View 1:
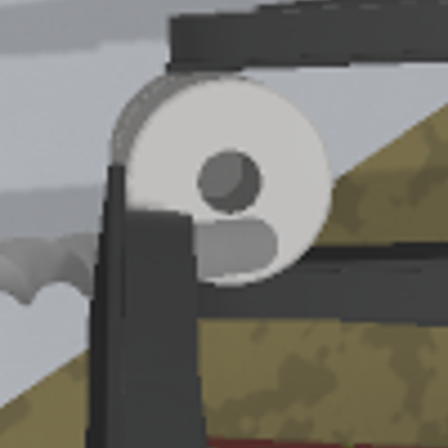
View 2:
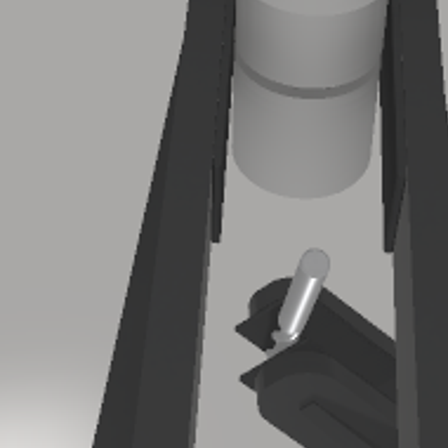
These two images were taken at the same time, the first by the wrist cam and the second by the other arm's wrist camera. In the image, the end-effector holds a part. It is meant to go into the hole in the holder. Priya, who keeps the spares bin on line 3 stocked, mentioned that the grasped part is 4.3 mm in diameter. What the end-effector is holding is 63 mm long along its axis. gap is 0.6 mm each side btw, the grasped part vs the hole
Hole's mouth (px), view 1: (229, 182)
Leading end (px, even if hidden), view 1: (253, 244)
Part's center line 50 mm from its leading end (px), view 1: (12, 273)
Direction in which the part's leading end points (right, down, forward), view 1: [0.42, 0.02, 0.91]
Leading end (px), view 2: (315, 262)
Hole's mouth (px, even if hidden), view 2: (301, 150)
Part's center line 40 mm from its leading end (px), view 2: (283, 341)
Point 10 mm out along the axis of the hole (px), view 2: (297, 204)
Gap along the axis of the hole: 21.4 mm
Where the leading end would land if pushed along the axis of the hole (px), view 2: (325, 149)
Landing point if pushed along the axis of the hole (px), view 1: (226, 217)
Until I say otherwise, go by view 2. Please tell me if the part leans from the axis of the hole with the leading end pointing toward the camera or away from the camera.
Toward
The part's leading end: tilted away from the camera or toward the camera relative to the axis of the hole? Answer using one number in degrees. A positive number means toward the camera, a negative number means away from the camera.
+23
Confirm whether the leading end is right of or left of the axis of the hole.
Right
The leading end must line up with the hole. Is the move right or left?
Left
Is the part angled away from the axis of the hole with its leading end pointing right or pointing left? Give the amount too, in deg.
Right, 6 degrees
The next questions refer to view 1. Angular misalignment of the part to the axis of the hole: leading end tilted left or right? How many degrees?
Right, 23 degrees
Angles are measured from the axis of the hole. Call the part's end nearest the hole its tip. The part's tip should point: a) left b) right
a
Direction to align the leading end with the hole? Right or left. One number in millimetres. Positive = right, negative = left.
+0.2
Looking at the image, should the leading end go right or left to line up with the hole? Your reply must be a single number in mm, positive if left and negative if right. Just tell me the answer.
-0.2
